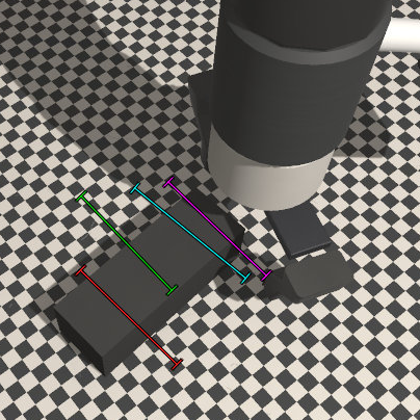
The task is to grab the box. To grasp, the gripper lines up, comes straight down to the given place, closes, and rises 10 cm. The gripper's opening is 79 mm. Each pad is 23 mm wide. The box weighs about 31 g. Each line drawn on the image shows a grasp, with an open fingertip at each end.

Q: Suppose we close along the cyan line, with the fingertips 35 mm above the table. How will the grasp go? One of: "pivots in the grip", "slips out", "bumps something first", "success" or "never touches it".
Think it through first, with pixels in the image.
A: Open fingertips: [134, 188] and [245, 278]
Way in: clear.
Between the pads: nothing. They close 3 mm short of it.
Answer: never touches it
